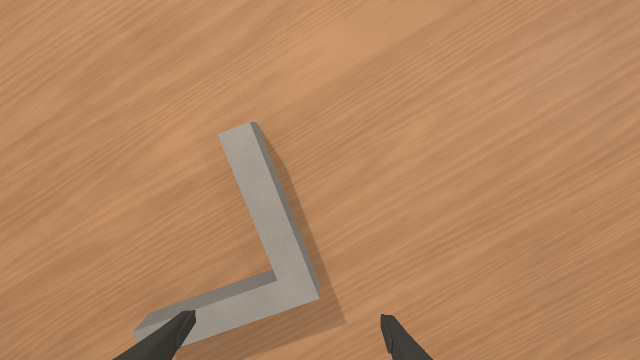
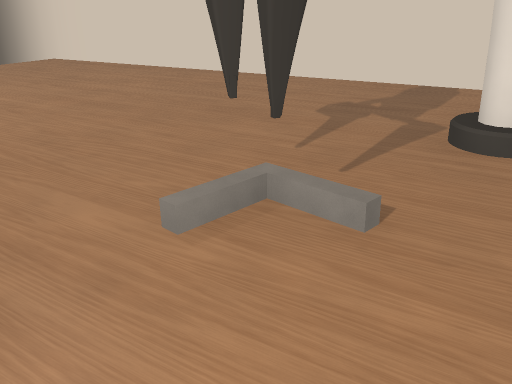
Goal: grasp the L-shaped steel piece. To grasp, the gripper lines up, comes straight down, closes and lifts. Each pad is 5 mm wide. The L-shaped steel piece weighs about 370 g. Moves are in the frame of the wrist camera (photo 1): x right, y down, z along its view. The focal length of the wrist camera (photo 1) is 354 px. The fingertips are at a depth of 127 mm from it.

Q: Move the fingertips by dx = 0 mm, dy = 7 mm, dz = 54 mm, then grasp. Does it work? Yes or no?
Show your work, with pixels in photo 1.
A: Open fingertips: (233, 289) and (362, 292)
Their height above the table: 9 mm
Way in: a finger hits the L-shaped steel piece at (228, 302).
Answer: No

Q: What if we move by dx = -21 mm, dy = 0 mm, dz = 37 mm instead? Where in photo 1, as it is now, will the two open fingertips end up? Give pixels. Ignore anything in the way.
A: (177, 285) and (320, 288)

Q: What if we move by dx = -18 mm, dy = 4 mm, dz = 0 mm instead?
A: (144, 327) and (329, 331)

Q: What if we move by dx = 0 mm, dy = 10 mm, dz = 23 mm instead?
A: (214, 318) and (371, 322)

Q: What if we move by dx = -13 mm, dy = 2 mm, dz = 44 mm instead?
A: (201, 284) and (338, 287)
